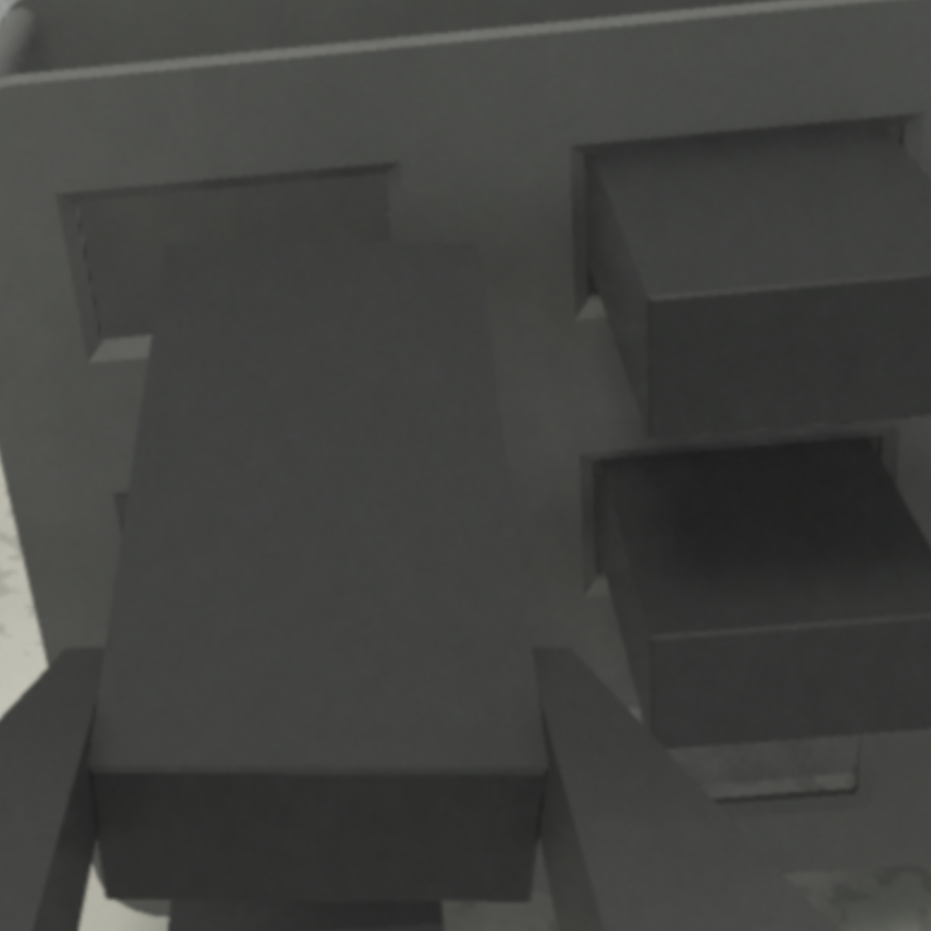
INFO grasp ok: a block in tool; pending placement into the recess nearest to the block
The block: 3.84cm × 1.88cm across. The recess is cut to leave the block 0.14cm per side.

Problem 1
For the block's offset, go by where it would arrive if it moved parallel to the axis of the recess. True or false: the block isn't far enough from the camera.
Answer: True

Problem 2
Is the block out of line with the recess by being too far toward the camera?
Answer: Yes

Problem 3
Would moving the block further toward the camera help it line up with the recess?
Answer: No

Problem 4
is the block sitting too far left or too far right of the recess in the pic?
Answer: too far right

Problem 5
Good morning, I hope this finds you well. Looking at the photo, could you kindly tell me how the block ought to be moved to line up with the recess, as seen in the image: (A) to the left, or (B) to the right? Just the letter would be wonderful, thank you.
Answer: A

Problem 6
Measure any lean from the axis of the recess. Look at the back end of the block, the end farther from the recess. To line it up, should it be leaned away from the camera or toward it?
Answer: Toward it

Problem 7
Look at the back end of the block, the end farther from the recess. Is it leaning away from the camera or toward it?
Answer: Away

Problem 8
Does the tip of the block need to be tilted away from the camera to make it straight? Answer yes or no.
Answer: yes

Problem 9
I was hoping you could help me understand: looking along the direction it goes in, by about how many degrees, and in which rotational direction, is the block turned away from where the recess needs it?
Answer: 6° clockwise

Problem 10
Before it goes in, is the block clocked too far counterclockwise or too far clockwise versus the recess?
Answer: clockwise

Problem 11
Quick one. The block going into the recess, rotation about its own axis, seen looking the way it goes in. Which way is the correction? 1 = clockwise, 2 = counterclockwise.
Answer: 2
